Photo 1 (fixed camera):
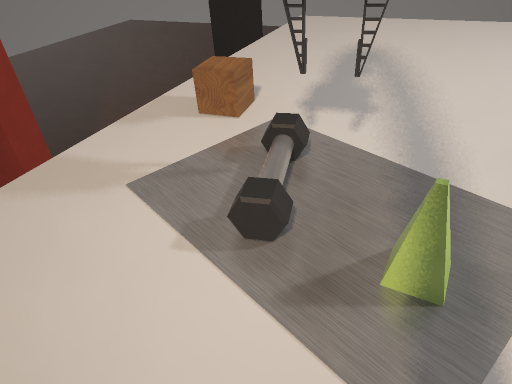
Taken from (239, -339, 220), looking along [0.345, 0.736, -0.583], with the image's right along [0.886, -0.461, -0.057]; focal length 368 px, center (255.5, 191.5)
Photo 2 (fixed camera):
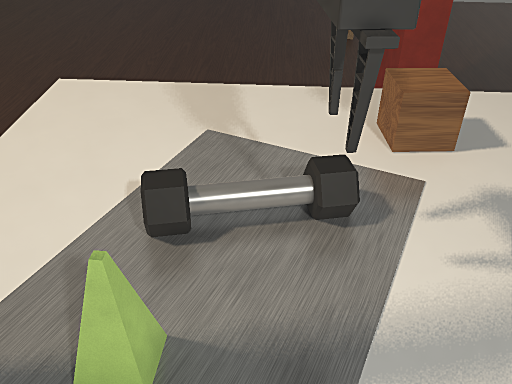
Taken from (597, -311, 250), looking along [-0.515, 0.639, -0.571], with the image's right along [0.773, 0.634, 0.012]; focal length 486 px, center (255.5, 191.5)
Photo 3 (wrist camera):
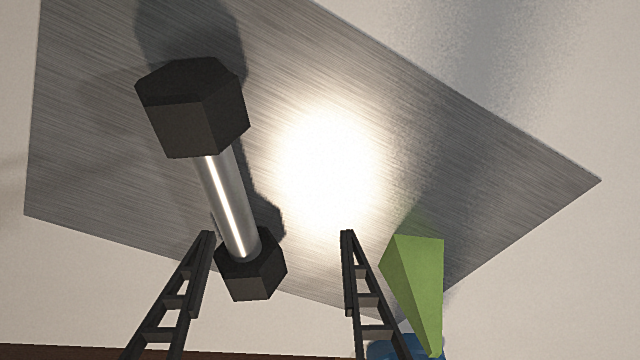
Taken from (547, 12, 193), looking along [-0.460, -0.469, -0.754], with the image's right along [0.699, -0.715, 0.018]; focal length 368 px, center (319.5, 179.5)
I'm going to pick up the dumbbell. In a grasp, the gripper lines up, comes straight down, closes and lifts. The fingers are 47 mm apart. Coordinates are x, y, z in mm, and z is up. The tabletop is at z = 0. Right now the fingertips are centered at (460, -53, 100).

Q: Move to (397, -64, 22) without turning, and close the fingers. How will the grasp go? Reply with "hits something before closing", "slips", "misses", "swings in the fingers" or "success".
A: success
